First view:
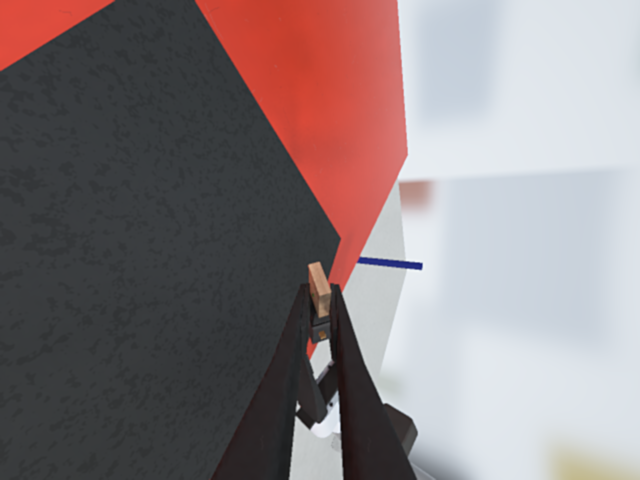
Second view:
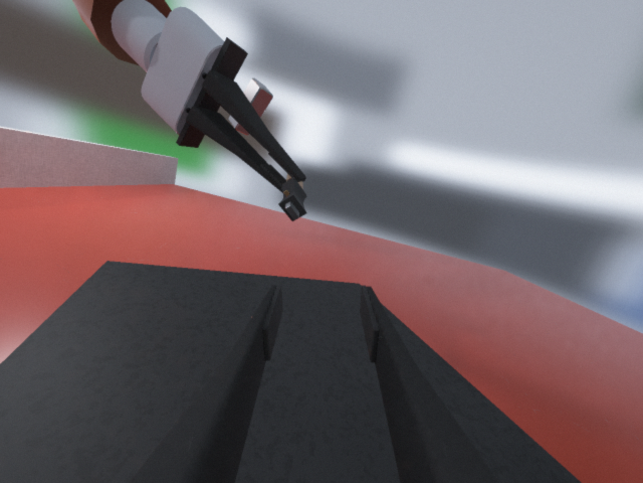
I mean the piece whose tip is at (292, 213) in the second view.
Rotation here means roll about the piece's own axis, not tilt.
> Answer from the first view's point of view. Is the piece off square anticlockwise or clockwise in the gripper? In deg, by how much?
19 degrees anticlockwise
